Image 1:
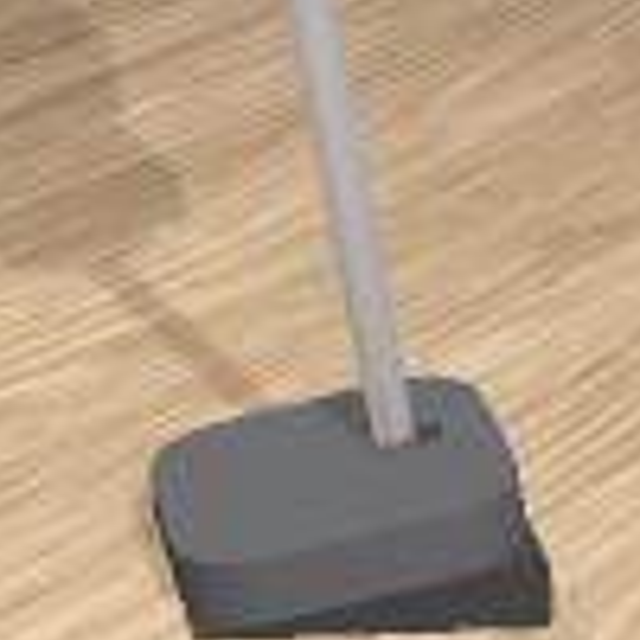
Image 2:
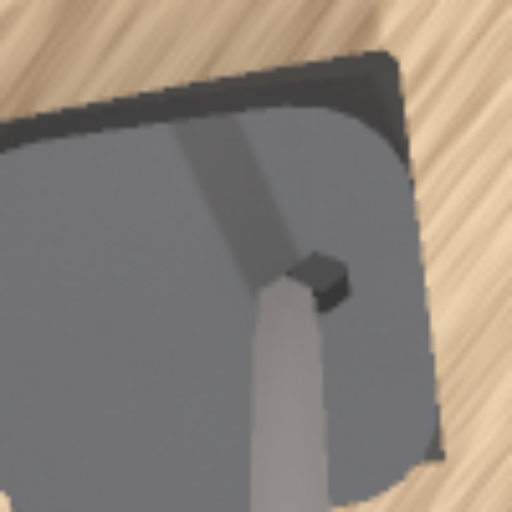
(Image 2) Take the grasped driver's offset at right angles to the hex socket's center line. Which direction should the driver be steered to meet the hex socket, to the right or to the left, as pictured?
It should be steered to the right.

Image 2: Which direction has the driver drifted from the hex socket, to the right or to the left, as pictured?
It has drifted to the left.

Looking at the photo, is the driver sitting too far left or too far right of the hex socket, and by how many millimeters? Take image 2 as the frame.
Too far left, 3.2 mm

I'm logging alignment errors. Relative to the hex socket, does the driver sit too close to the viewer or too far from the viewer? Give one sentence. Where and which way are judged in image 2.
It sits too far from the viewer.
